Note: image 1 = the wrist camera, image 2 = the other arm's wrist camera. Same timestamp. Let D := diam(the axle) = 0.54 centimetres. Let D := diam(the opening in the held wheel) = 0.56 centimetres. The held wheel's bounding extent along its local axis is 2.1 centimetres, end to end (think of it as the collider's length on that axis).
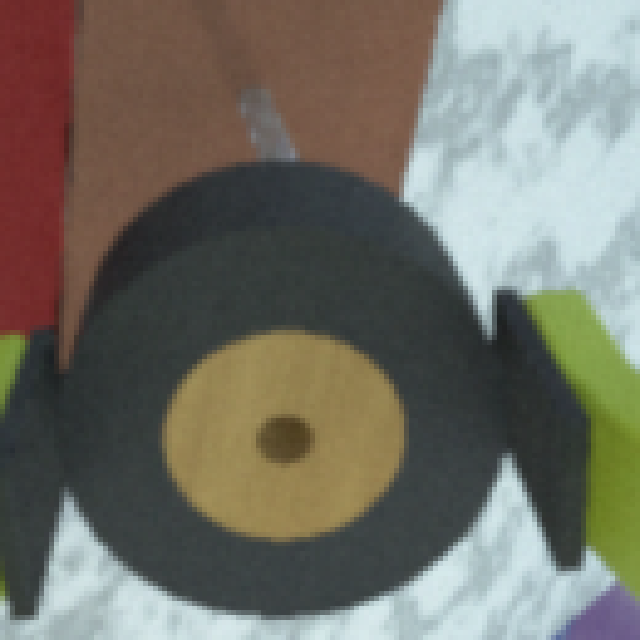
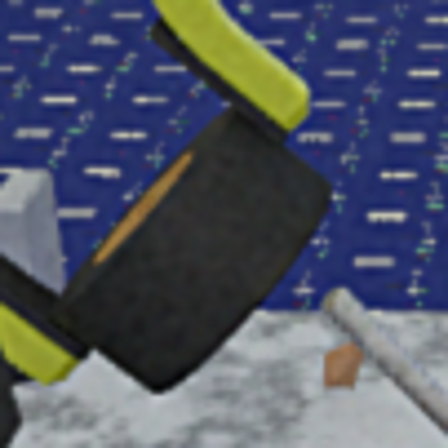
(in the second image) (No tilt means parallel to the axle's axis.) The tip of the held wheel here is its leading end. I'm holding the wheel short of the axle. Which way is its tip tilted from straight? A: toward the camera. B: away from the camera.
A
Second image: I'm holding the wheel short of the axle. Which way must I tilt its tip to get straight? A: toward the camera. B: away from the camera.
B
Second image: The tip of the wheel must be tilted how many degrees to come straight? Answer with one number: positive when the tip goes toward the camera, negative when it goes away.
-8°
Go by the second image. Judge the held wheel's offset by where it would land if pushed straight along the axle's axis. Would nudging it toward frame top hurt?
No
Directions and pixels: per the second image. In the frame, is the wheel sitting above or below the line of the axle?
Below
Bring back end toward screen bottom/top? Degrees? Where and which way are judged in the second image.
Toward screen top, 6°
